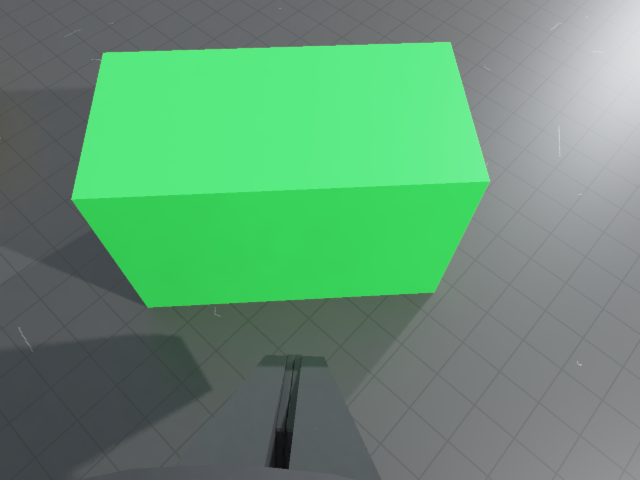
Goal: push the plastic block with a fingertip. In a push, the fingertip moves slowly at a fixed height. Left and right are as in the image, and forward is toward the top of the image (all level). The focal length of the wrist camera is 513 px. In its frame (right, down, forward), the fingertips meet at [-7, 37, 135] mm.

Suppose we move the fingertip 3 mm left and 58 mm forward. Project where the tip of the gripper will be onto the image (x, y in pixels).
[289, 200]

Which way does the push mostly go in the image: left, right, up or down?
up

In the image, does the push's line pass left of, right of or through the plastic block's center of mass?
Through it

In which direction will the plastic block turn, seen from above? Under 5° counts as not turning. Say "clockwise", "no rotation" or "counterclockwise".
no rotation
